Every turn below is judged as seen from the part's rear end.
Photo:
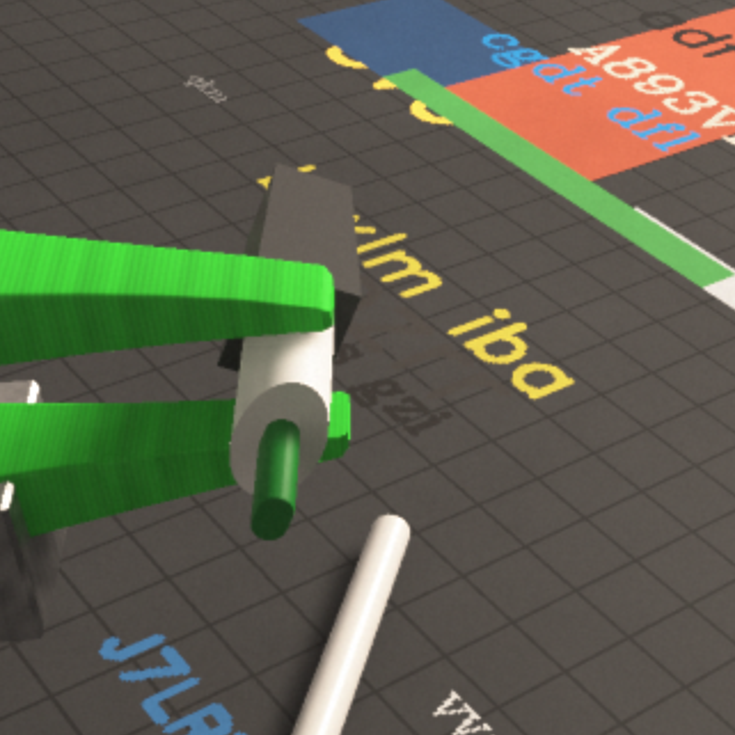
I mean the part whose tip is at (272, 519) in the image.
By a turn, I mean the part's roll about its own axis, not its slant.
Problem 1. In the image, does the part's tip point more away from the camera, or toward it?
toward
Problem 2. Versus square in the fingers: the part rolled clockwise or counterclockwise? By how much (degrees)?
counterclockwise, 25°
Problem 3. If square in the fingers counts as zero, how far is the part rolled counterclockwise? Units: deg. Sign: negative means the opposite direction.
+25
